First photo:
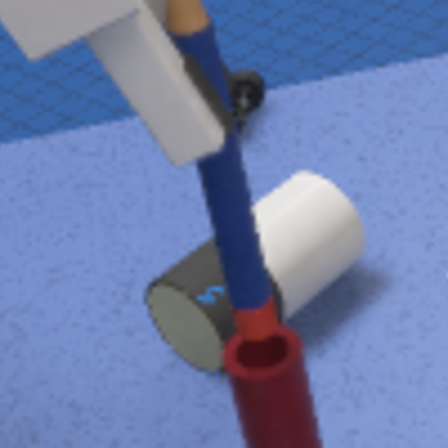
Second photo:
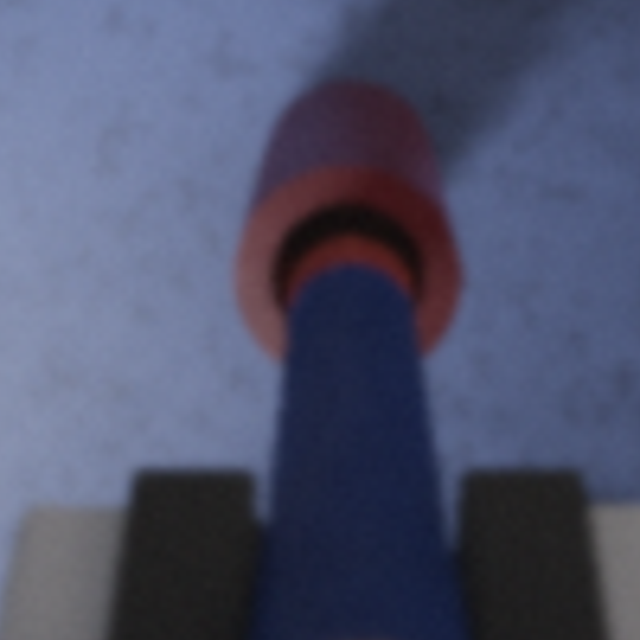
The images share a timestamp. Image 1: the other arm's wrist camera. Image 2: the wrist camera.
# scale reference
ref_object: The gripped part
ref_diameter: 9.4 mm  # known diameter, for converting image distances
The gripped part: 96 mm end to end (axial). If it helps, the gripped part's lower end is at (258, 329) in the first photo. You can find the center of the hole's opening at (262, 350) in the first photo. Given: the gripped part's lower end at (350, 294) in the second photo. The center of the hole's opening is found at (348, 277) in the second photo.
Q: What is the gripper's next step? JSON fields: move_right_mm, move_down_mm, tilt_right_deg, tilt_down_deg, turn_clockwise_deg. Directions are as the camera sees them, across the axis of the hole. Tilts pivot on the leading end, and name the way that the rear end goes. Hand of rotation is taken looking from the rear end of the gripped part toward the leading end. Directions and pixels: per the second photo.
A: {"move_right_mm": -0.2, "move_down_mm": 0.2, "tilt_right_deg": 0, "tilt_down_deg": 0, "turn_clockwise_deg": 0}
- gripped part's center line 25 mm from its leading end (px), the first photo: (238, 243)
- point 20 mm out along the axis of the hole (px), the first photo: (247, 284)
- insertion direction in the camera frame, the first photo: [0.08, 0.77, 0.63]
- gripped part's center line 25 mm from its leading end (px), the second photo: (352, 381)
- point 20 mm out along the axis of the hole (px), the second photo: (347, 339)
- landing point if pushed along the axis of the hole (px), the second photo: (350, 275)
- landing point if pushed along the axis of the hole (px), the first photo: (263, 351)
